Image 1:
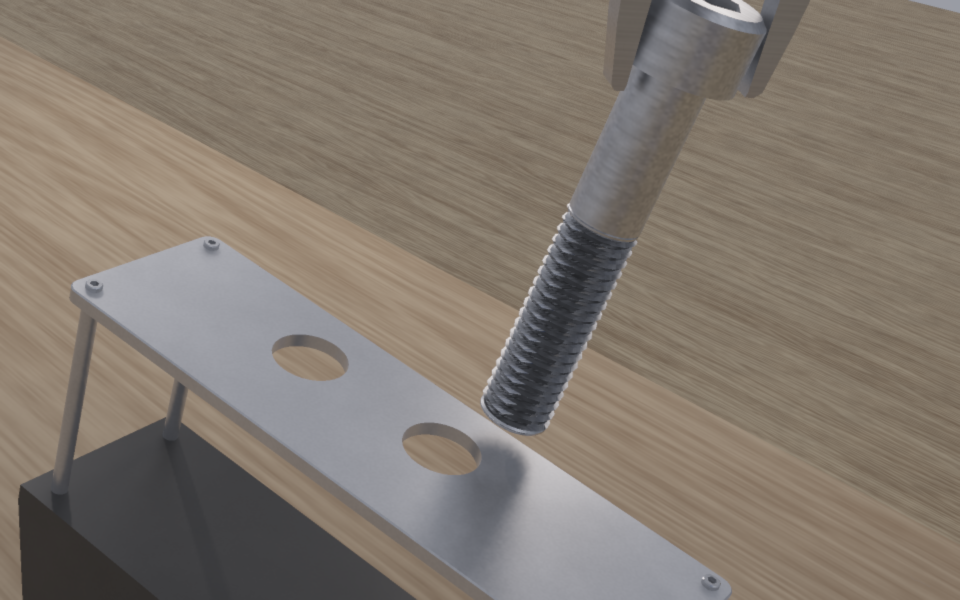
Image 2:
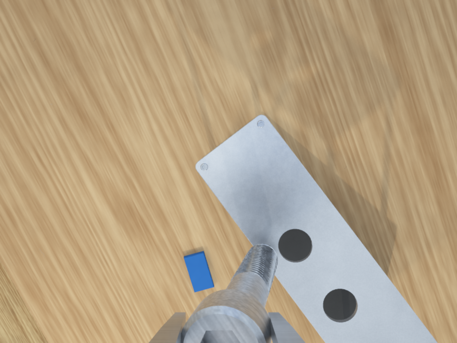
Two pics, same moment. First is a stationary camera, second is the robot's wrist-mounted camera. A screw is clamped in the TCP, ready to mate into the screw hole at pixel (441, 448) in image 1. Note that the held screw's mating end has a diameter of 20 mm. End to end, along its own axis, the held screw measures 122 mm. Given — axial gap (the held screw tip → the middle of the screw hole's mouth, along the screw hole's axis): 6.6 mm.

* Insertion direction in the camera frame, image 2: [0.09, -0.03, 1.00]
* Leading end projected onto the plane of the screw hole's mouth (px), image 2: x=262, y=256
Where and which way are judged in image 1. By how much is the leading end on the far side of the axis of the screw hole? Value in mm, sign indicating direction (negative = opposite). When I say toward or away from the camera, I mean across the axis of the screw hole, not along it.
16
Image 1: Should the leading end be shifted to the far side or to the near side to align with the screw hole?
Near side
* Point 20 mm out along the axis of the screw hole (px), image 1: x=462, y=387
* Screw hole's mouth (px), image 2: x=295, y=245
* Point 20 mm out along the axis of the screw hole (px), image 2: x=297, y=252
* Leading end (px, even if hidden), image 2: x=262, y=258
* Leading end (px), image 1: x=512, y=414
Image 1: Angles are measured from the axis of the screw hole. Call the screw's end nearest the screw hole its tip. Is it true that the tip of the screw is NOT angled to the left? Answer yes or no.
no
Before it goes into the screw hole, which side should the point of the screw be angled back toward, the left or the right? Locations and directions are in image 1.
It should be angled back toward the right.
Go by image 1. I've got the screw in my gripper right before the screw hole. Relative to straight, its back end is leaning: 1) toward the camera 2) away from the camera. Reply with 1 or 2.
2
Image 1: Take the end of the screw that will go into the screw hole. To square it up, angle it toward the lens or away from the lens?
Away from the lens
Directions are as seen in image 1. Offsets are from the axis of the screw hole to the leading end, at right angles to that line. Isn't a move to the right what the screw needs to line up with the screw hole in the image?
No
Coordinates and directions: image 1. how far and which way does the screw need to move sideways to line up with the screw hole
15 mm left
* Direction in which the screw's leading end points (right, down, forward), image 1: [-0.36, 0.83, 0.43]
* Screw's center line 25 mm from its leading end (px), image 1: x=548, y=338
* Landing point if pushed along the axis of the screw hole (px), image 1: x=505, y=434
